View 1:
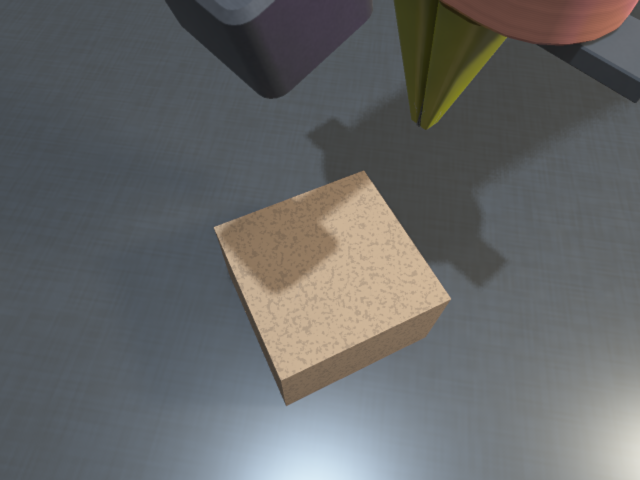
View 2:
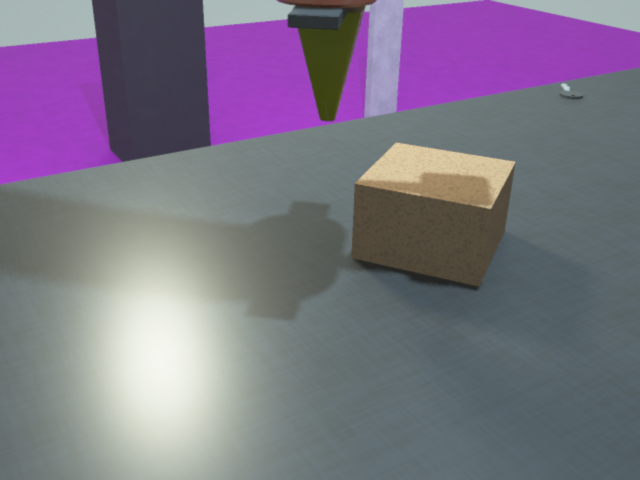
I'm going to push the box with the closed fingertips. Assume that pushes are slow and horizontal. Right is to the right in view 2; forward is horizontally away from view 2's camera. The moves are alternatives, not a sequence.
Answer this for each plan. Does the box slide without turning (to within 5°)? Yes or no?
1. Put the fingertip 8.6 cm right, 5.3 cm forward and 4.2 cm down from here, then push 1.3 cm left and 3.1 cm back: Yes
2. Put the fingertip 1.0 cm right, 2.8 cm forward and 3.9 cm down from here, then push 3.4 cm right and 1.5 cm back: Yes
